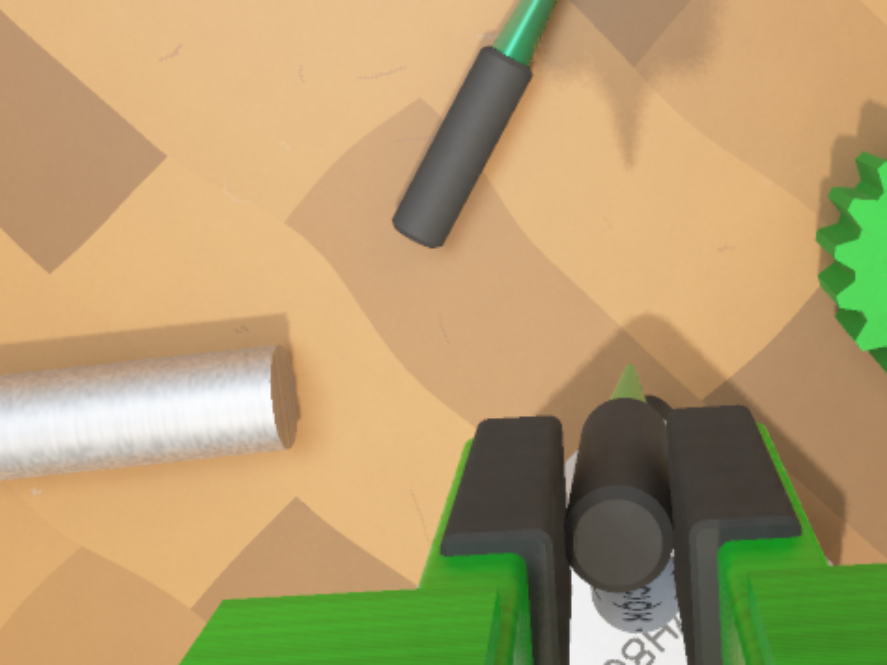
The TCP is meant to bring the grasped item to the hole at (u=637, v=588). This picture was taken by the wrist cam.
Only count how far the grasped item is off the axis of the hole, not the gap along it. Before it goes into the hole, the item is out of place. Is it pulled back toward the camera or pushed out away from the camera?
Pulled back
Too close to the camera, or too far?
Too close.
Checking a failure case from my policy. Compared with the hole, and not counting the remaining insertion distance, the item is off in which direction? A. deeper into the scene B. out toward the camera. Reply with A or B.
B
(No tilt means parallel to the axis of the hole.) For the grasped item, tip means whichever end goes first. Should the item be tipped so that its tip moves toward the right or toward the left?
Its tip should move toward the left.
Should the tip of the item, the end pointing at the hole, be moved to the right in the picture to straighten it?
No
